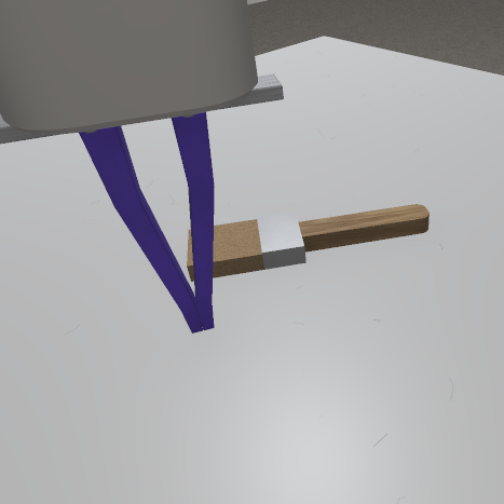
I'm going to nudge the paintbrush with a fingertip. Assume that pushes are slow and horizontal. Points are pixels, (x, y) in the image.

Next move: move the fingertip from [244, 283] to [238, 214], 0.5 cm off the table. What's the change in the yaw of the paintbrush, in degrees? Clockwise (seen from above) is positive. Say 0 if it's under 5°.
42
